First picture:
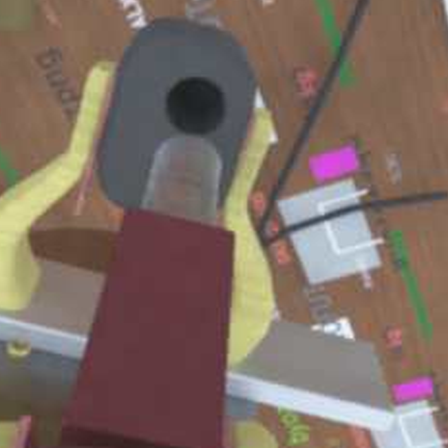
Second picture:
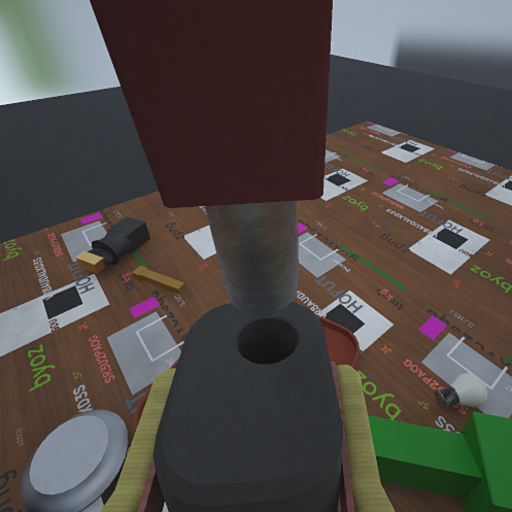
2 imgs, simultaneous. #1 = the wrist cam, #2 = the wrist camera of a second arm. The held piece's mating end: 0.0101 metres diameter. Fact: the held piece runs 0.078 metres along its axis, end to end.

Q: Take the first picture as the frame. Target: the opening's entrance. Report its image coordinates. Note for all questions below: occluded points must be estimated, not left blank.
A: (195, 107)
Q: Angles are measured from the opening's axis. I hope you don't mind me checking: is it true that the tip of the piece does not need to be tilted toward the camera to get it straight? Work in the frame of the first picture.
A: Yes
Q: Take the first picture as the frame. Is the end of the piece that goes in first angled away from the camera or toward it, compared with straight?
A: toward
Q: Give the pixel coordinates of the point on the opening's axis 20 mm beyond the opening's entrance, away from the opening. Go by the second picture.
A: (261, 234)
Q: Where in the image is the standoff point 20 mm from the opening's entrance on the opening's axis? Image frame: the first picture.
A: (195, 144)
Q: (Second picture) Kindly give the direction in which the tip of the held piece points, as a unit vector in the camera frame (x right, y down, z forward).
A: [0.01, 0.74, 0.67]
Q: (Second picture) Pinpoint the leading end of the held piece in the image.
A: (263, 285)
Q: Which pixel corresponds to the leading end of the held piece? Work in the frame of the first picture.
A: (188, 160)
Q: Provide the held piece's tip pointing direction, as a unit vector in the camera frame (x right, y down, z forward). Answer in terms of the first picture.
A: [0.07, -0.56, 0.83]
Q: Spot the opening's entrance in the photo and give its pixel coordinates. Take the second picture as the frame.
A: (267, 337)
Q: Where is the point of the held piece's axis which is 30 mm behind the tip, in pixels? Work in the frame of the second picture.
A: (233, 61)
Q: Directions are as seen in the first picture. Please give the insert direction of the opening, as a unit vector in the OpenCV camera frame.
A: [-0.03, -0.31, 0.95]
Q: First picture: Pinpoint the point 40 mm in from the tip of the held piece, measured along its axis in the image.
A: (146, 392)
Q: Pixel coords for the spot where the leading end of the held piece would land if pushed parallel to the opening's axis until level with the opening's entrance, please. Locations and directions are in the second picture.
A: (267, 359)
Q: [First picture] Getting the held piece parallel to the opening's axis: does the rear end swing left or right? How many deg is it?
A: right, 5°
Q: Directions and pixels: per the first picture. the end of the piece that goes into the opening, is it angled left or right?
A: right
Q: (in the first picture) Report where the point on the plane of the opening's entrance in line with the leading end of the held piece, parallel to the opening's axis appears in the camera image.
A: (189, 132)
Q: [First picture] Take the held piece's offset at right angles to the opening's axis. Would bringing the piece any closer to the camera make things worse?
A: No
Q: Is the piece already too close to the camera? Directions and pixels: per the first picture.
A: No
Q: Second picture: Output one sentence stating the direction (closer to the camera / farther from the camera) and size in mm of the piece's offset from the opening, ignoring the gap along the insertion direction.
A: The piece is 5 mm closer to the camera.
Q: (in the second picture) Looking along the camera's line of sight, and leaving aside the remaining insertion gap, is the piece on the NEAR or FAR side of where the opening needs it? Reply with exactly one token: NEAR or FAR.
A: NEAR
